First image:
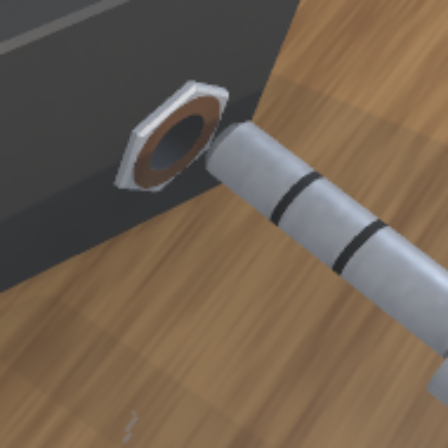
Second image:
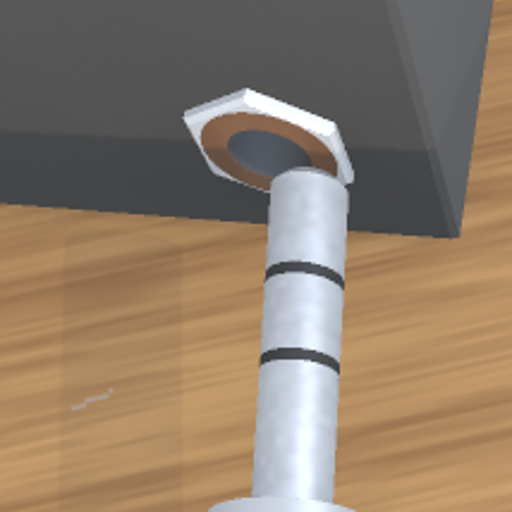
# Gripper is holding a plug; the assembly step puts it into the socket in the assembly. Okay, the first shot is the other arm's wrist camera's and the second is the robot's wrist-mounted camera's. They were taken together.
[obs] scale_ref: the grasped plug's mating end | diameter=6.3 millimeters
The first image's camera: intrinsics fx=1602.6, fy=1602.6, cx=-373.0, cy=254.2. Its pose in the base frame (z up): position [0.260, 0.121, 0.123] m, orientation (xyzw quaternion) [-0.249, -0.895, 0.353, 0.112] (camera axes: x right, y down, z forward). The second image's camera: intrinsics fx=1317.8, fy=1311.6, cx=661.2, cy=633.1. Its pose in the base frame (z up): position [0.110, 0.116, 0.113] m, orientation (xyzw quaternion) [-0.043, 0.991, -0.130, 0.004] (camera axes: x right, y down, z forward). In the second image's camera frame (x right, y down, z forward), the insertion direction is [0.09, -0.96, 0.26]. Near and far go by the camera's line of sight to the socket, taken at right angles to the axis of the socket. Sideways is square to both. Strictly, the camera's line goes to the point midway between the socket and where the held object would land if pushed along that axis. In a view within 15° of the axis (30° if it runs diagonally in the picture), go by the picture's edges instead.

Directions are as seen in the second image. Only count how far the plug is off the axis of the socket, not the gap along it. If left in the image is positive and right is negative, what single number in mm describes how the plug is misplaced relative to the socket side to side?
-4 mm

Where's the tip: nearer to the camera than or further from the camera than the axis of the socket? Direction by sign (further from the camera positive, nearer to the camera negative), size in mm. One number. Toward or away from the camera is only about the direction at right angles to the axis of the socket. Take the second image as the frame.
-2

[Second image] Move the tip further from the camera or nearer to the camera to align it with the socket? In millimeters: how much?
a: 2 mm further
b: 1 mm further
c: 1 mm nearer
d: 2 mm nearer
a

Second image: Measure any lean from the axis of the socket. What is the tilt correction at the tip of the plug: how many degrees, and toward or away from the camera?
2° away from the camera

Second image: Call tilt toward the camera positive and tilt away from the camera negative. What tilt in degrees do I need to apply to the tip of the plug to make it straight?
-2°

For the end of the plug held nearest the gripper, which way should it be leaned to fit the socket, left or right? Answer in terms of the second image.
left

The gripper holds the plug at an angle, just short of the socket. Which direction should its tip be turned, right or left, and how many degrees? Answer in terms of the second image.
Right, 6 degrees
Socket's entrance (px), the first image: (176, 142)
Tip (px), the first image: (222, 141)
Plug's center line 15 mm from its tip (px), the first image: (343, 235)
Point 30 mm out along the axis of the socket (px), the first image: (418, 338)
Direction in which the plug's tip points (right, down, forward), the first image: [-0.59, -0.64, 0.49]
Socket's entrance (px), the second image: (269, 155)
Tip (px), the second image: (310, 181)
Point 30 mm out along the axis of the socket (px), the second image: (208, 480)
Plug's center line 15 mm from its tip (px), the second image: (301, 346)
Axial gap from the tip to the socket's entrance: 2 mm
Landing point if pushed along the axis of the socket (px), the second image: (314, 157)
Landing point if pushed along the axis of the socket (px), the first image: (205, 127)

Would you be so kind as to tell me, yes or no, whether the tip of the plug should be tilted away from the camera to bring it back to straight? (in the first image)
Yes

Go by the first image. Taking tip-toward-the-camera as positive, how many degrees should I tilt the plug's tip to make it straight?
-6 degrees
